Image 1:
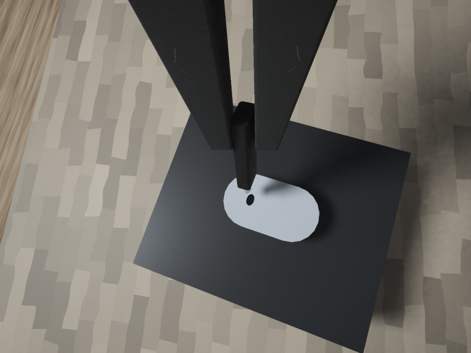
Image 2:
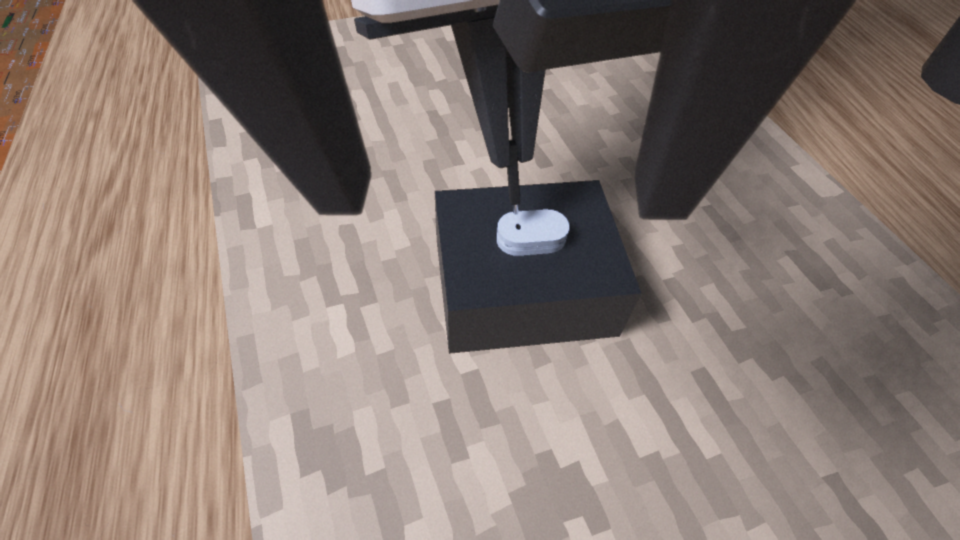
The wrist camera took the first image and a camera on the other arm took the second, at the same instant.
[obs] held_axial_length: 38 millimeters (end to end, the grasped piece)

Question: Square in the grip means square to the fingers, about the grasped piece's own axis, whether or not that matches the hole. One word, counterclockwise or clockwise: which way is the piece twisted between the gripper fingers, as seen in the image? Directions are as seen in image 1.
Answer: clockwise
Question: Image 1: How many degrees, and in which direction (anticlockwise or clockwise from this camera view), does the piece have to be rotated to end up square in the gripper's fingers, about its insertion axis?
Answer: 15.9°, anticlockwise
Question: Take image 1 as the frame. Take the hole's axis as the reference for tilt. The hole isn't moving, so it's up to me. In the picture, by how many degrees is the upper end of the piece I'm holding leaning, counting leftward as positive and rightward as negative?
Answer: -1.8°
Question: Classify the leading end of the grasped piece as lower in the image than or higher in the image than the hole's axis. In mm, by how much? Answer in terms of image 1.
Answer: higher, 3.2 mm
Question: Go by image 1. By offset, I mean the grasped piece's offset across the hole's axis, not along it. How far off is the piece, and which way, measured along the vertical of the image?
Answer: 3.2 mm toward the top
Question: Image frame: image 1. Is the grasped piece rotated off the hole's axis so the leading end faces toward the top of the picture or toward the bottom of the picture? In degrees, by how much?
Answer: down, 21.9°
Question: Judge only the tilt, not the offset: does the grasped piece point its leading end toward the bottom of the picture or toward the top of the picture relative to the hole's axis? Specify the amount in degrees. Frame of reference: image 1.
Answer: down, 21.9°
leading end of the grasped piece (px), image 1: (247, 189)
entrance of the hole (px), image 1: (250, 199)
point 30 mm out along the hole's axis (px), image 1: (244, 188)
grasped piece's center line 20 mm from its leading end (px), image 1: (245, 156)
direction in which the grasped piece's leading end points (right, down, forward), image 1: [0.07, 0.55, 0.83]
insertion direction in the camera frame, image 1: [0.11, 0.20, 0.97]
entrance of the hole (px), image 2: (518, 226)
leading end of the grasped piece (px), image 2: (515, 213)
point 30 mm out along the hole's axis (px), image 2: (524, 186)
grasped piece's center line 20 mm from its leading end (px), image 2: (513, 177)
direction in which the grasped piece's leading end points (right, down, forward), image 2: [0.10, 0.83, 0.54]
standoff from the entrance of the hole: 7.8 mm
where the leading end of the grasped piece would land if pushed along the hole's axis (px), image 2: (514, 222)
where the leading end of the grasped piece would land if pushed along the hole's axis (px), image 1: (248, 191)
